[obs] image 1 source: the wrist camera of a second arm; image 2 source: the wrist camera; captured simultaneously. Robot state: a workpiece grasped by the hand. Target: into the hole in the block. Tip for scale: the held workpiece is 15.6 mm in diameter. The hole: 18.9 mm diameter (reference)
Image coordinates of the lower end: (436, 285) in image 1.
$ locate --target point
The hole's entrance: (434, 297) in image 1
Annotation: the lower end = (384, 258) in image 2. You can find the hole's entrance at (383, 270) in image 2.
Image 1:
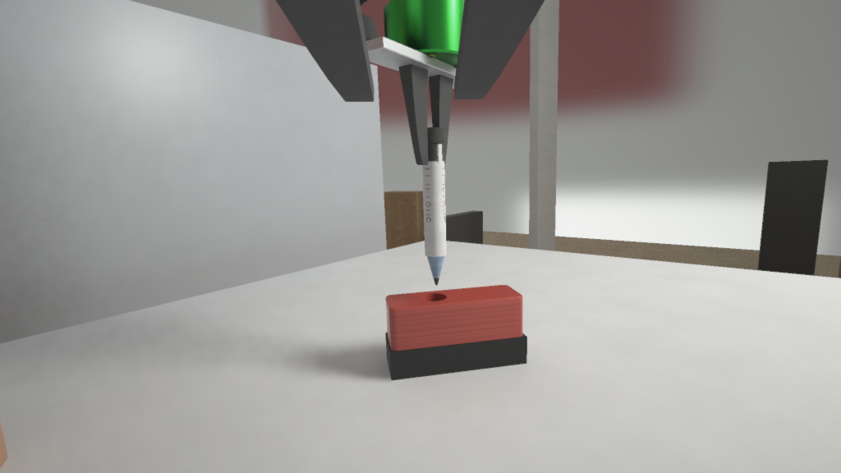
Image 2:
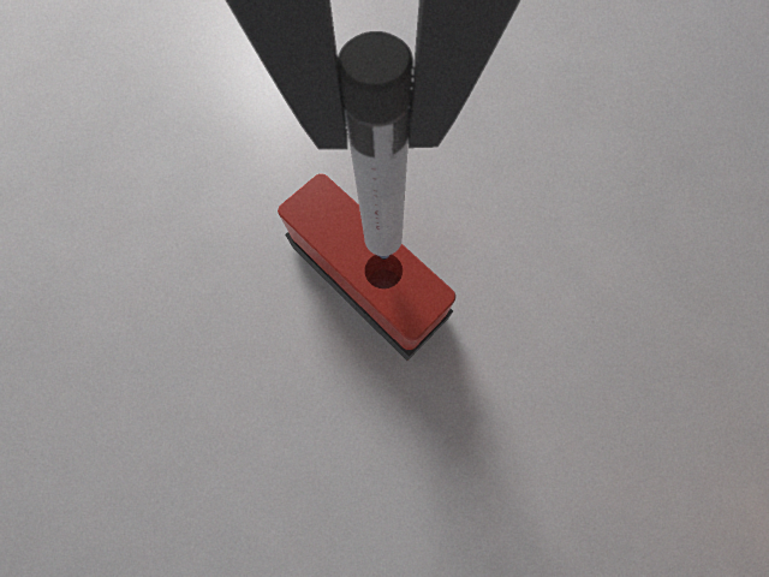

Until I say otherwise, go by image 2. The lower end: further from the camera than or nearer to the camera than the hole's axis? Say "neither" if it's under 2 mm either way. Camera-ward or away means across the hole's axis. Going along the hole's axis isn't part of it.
Further
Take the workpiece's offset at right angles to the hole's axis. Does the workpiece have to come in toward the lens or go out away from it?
in
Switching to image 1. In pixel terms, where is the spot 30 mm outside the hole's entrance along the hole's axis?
(432, 257)
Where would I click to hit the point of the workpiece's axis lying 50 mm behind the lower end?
(434, 217)
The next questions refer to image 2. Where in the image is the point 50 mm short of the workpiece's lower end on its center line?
(381, 206)
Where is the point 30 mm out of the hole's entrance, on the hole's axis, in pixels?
(383, 246)
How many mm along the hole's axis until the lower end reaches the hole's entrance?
10 mm
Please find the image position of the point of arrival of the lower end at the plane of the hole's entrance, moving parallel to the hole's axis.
(384, 265)
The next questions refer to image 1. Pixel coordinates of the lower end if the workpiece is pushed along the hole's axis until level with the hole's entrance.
(436, 297)
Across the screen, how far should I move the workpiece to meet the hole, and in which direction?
2 mm to the left
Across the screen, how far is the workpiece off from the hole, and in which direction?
2 mm to the right
